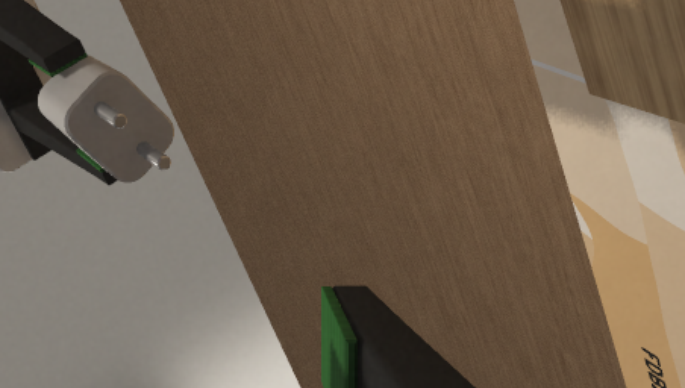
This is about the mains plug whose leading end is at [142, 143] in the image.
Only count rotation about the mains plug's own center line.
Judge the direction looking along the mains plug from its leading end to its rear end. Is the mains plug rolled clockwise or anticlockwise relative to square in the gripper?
anticlockwise
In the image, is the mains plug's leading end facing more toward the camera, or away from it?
toward
